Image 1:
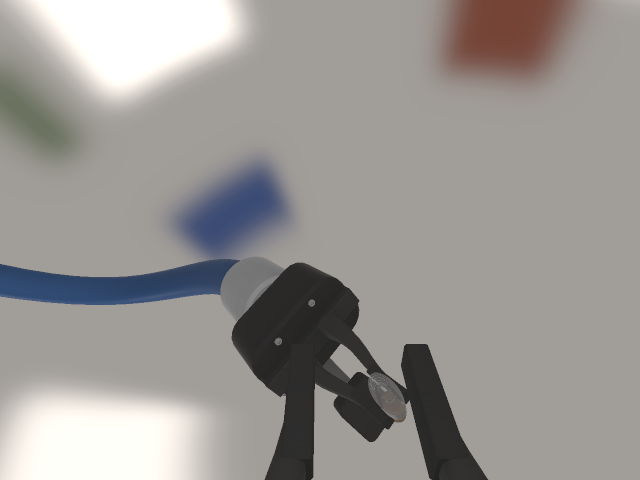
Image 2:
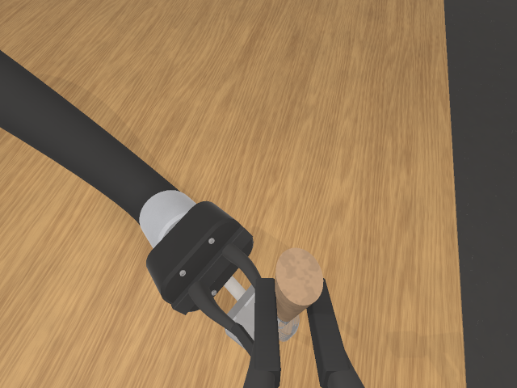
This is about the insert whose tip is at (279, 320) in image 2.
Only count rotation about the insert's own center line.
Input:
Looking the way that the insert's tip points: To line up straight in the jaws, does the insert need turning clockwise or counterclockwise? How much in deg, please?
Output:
Clockwise, 11°
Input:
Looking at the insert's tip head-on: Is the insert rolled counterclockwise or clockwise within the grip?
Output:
Clockwise
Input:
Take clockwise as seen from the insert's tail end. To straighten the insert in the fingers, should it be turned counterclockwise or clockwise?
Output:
Clockwise
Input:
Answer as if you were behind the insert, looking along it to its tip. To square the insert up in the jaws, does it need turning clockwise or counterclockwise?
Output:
Clockwise
